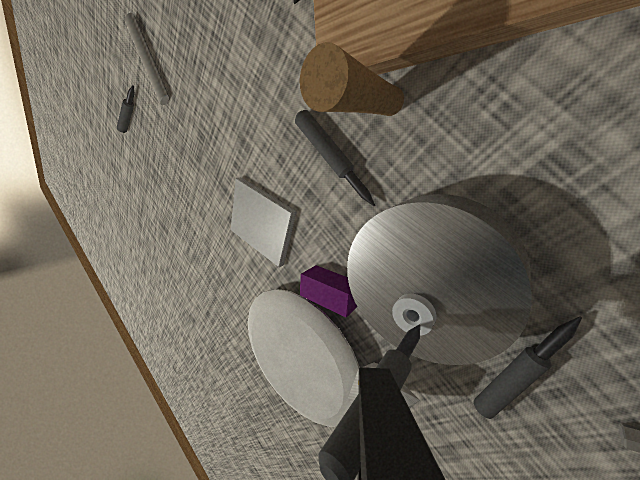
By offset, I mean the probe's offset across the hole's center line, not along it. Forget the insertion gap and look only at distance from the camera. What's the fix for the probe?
Move it toward the camera.

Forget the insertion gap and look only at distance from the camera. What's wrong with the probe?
Too far from the camera.

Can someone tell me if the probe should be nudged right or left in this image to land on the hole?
It should be nudged left.

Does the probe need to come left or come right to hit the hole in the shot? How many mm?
Left, 5 mm

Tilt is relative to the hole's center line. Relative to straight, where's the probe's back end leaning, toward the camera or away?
It's leaning away from the camera.

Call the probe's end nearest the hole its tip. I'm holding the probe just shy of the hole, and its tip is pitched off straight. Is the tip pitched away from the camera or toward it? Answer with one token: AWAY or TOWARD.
TOWARD
